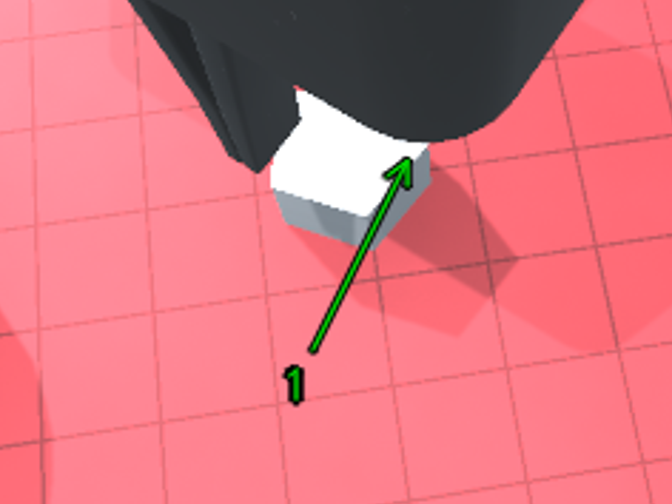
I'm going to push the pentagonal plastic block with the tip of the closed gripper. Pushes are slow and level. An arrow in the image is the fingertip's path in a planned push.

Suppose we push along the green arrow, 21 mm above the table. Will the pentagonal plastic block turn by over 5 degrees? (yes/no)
yes
